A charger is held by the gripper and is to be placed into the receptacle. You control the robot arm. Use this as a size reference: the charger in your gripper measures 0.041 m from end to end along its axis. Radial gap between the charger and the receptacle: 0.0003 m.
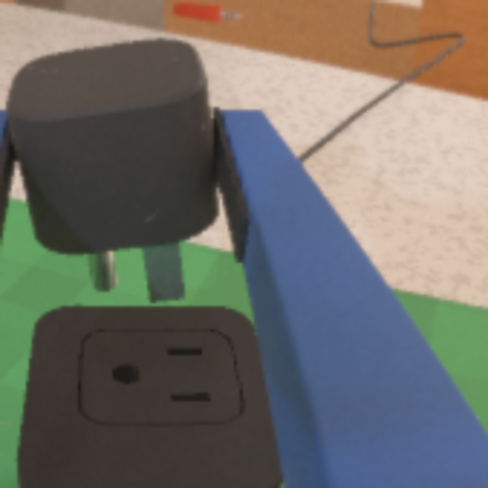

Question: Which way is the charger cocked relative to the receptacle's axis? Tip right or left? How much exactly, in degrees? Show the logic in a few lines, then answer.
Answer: Tip at (137, 281)
30 mm back along its center line: (114, 135)
If it were straight, that would be at (143, 130)
The difference has a component of 27.8 px left
At about 6.09 px/mm, that's 27.8 / 6.09 = 4.6 mm
Its rear end leans asin(4.6 / 30) = 9° that way, so its tip points right
So: 9° right
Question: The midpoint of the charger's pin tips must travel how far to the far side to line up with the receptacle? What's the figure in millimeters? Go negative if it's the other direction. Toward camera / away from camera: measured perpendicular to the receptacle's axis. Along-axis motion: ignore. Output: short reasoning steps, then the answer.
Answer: Tip at (137, 281), receptacle at (159, 373)
Gap along the axis ≈ 13.2 mm
Pushed straight in, it lands at (134, 337)
Its miss has a component of 34.6 px to the far side
Scale that way ≈ 3.43 px/mm
Offset = 34.6 / 3.43 = 10.1 mm
So: -10.1
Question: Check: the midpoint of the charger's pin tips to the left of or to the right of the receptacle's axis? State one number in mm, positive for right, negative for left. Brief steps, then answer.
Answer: Tip at (137, 281), receptacle at (159, 373)
Gap along the axis ≈ 13.2 mm
Pushed straight in, it lands at (134, 337)
Its miss has a component of 27.2 px left
Scale that way ≈ 5.38 px/mm
Offset = 27.2 / 5.38 = 5.1 mm
So: -5.1
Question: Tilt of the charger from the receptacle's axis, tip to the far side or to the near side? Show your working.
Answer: If it were straight, the charger would be seen about 55° from end-on
It's seen about 53° from end-on
Its rear end leans 55 - 53 = 2° to the near side, so its tip points to the far side
So: Far side
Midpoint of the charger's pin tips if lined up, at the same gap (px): (163, 316)
